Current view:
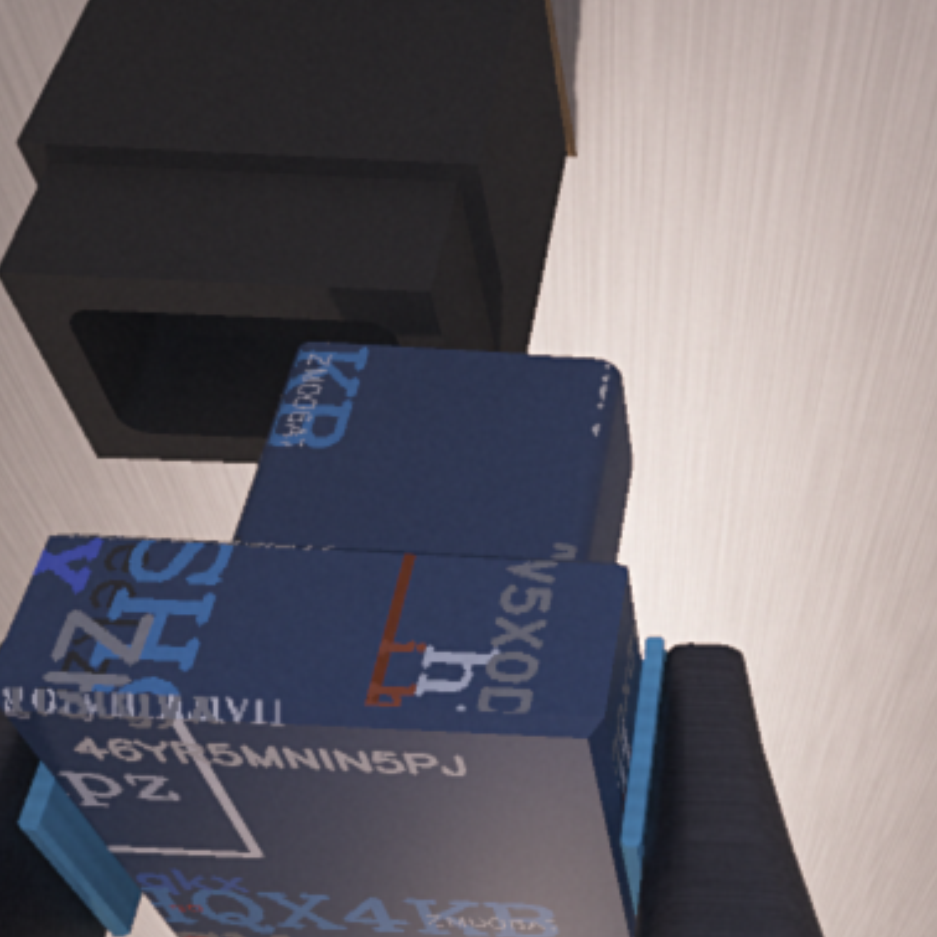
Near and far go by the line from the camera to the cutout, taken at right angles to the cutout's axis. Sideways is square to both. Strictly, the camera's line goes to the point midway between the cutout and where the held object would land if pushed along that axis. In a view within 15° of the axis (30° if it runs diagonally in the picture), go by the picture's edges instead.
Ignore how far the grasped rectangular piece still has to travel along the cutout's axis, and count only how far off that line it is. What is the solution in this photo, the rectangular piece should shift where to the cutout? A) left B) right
A
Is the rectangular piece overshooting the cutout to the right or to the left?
right
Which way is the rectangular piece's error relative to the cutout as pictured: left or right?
Right
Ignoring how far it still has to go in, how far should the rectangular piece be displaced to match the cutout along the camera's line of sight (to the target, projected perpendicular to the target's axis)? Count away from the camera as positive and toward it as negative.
+10.0 mm
